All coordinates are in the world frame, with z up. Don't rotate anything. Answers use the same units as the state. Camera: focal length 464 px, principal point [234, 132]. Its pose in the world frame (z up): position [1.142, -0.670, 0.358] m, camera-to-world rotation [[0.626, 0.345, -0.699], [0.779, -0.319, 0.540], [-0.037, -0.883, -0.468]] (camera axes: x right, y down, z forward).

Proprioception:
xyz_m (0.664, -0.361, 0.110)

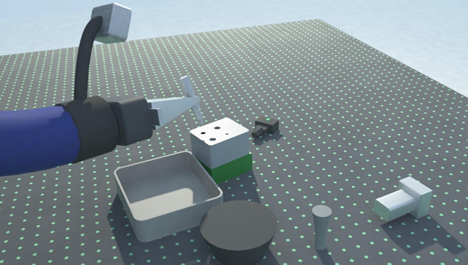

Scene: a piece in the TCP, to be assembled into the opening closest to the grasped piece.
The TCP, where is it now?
(0.664, -0.361, 0.110)
